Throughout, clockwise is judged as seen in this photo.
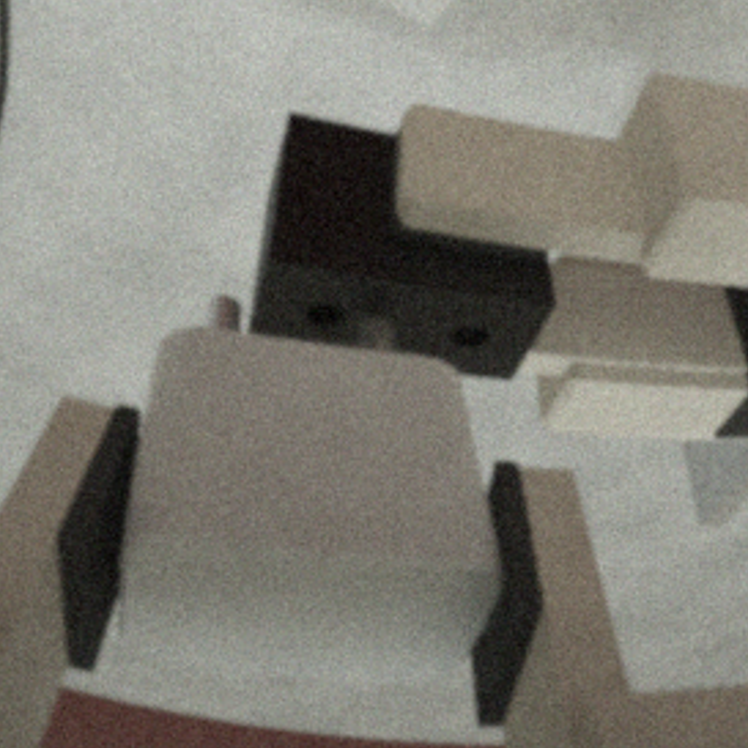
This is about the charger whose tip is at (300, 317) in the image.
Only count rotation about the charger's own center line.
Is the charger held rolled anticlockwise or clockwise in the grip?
Clockwise
